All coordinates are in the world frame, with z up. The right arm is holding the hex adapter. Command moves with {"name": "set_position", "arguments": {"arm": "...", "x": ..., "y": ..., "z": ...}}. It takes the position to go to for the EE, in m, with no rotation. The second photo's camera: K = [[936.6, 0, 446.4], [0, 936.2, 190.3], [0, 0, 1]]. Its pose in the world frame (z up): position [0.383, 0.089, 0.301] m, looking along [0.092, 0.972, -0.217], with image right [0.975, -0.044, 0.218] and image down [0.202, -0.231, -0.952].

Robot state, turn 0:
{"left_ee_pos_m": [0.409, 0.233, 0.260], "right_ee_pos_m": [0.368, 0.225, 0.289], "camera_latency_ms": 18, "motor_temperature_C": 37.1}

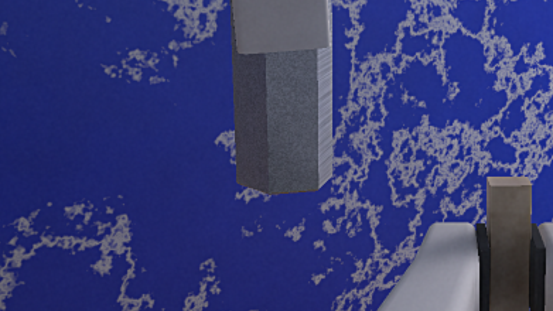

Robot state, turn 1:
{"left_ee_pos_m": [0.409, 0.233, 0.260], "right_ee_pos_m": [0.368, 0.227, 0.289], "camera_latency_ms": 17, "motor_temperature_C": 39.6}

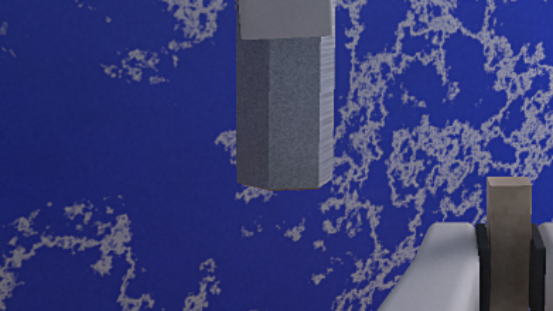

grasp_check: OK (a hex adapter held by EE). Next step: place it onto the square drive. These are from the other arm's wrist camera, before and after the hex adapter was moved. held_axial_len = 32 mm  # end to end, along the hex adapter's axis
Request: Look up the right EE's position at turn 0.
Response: [0.368, 0.225, 0.289]
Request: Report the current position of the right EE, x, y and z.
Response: [0.368, 0.227, 0.289]
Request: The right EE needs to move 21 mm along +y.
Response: {"name": "set_position", "arguments": {"arm": "right", "x": 0.368, "y": 0.248, "z": 0.289}}
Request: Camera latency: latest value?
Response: 17 ms
